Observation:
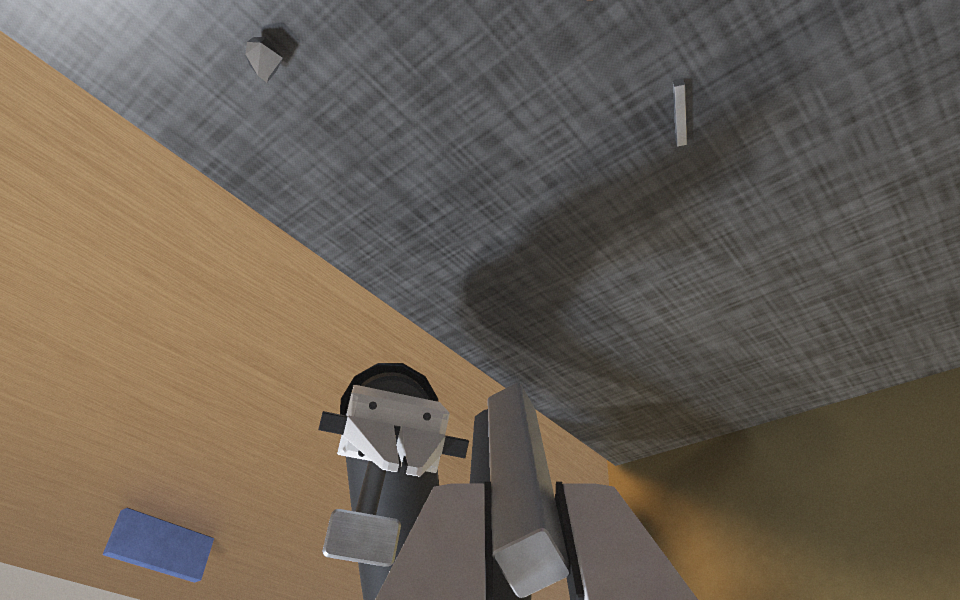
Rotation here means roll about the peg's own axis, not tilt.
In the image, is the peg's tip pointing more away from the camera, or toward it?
Away
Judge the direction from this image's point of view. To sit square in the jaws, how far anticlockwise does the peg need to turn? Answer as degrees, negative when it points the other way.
-29
